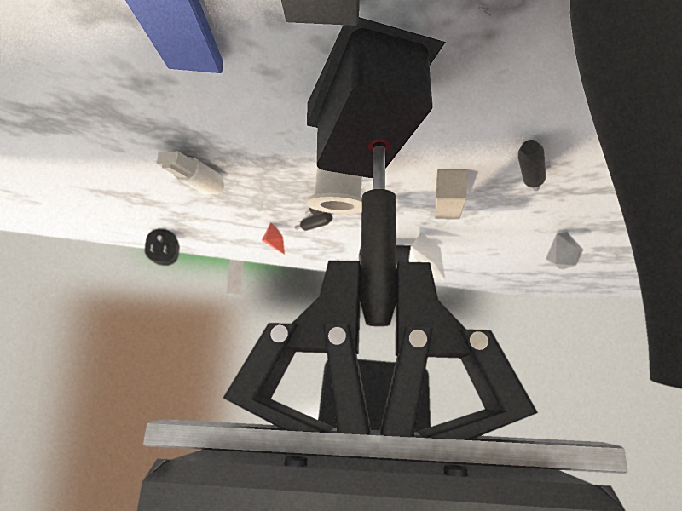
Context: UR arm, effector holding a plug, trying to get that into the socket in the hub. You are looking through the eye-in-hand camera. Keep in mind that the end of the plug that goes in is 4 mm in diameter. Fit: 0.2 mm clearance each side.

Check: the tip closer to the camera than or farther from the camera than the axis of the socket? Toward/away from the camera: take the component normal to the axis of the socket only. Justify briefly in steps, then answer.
Tip at [379, 147], socket at [379, 145]
Gap along the axis ≈ 0.2 mm
Pushed straight in, it lands at [379, 147]
Its miss has a component of 1.5 px farther from the camera
Scale that way ≈ 1.77 px/mm
Offset = 1.5 / 1.77 = 0.8 mm
Answer: Farther

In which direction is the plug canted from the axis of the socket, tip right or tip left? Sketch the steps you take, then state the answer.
Tip at [379, 147]
50 mm back along its center line: [378, 296]
If it were straight, that would be at [384, 296]
The difference has a component of 6.1 px left
At about 3.48 px/mm, that's 6.1 / 3.48 = 1.8 mm
Its tail end leans asin(1.8 / 50) = 2° that way, so its tip points right
Answer: Right

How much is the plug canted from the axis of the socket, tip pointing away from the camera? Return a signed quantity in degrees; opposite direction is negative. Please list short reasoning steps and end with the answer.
Tip at [379, 147]
50 mm back along its center line: [378, 296]
If it were straight, that would be at [384, 296]
The difference has a component of 0.0 px closer to the camera
At about 0.83 px/mm, that's 0.0 / 0.83 = 0.0 mm
Its tail end leans asin(0.0 / 50) = 0° that way
Answer: 0
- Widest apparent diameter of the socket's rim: 14 px
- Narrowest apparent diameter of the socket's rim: 8 px
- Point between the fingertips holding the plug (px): [378, 268]
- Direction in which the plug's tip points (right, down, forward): [0.03, -0.95, 0.32]
